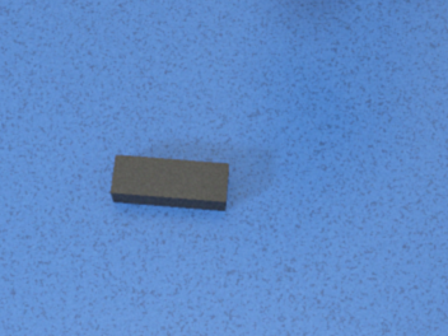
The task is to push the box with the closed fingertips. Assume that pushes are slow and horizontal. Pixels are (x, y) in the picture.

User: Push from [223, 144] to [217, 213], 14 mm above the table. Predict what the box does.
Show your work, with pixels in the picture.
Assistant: In the picture, it goes mostly down.
The center of mass is at [170, 183].
The push's line passes right of the center of mass.
Pushing down, right of the center of mass, turns it clockwise.
Answer: It slides, and turns clockwise by about 45° (seen from above).
